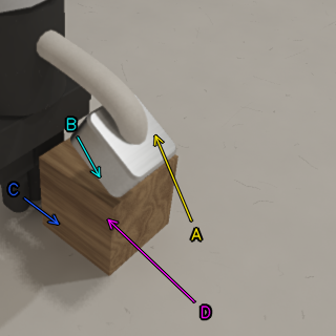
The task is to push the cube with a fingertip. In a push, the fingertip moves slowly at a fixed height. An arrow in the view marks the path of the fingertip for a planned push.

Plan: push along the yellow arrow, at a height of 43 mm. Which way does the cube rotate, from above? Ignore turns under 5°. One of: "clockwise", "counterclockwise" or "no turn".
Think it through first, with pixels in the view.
The push goes from (191, 220) to (155, 136).
In the view, it goes mostly up.
The center of mass is at (107, 191). Projected to the push's height, it's at (108, 173).
The push's line passes right of the center of mass.
Pushing up, right of the center of mass, turns it counterclockwise.
Answer: counterclockwise
